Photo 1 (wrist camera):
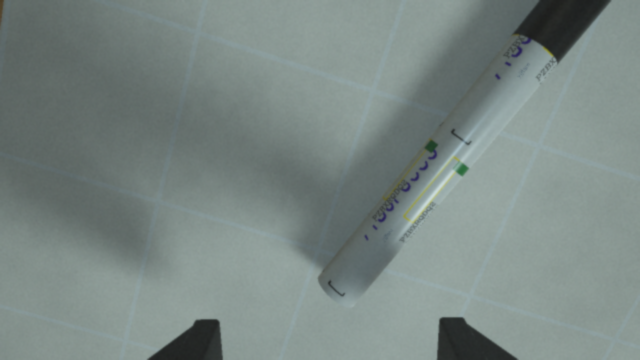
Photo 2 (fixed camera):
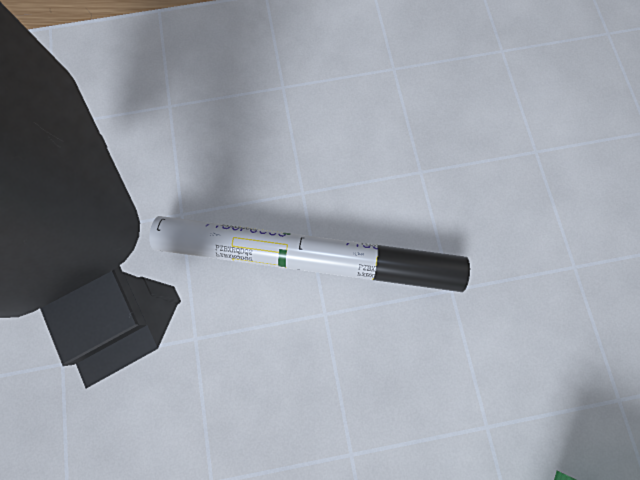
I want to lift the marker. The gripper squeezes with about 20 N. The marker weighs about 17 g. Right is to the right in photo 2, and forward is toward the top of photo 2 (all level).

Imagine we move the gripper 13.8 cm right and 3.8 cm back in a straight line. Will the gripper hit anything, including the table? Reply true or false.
false
